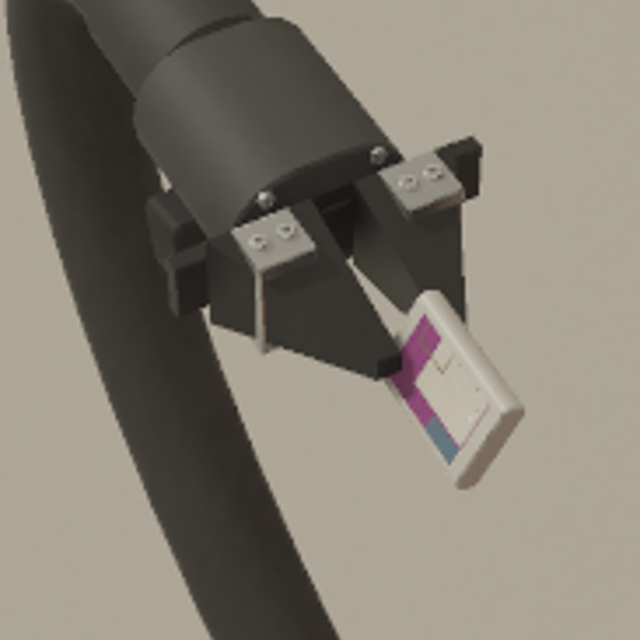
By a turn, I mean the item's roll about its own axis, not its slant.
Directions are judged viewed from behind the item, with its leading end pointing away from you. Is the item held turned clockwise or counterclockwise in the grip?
Counterclockwise
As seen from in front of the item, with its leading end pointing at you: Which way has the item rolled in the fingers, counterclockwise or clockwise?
Clockwise
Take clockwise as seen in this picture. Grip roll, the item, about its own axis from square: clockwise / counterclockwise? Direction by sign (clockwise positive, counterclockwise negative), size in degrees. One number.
29
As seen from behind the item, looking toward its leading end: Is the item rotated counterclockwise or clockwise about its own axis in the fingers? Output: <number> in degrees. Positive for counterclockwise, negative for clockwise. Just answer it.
29
